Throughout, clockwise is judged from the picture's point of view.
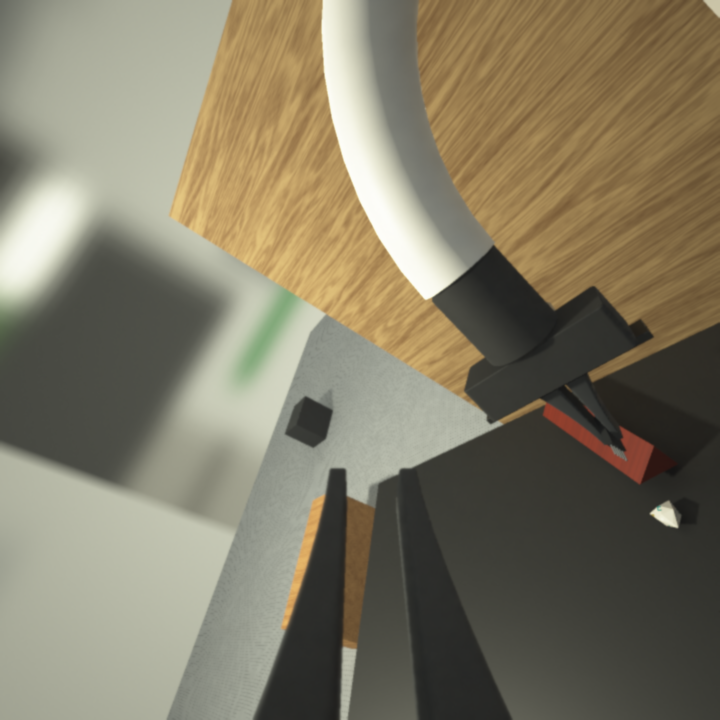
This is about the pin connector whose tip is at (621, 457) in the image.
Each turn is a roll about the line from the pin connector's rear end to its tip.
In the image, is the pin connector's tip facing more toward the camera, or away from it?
Toward
